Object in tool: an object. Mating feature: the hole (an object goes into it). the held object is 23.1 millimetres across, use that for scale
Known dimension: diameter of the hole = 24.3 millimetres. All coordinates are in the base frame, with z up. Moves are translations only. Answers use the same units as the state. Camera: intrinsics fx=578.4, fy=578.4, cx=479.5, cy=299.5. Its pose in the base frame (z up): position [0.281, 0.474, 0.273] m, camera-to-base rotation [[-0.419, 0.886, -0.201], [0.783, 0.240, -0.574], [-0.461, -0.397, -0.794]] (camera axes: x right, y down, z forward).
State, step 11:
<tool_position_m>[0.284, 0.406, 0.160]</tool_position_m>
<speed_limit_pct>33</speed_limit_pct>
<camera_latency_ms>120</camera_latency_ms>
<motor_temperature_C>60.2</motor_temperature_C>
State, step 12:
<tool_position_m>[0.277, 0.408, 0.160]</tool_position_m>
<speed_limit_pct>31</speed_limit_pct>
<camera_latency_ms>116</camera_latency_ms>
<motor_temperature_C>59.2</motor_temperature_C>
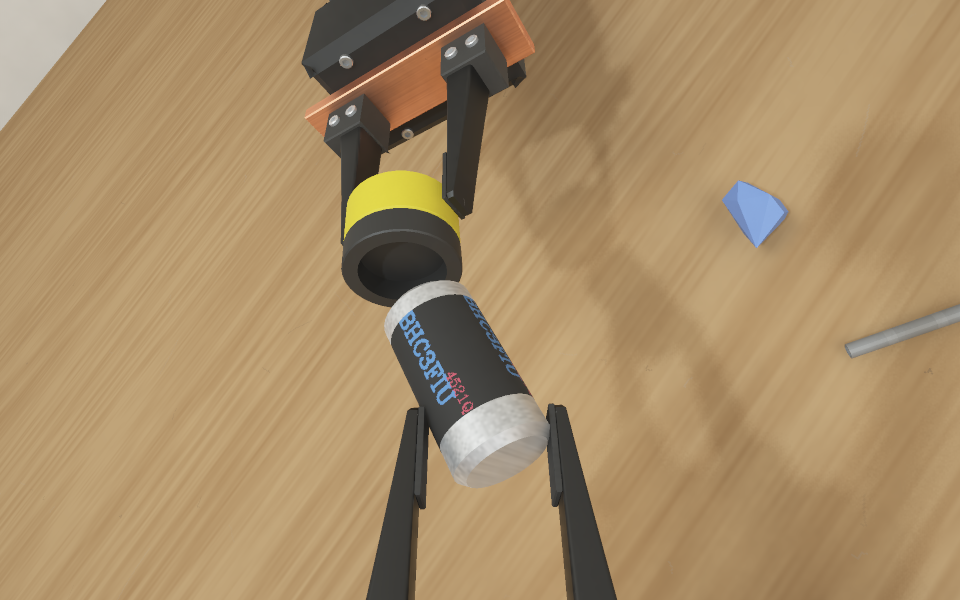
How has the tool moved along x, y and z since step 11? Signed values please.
[-0.007, 0.002, 0.000]
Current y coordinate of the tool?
0.408
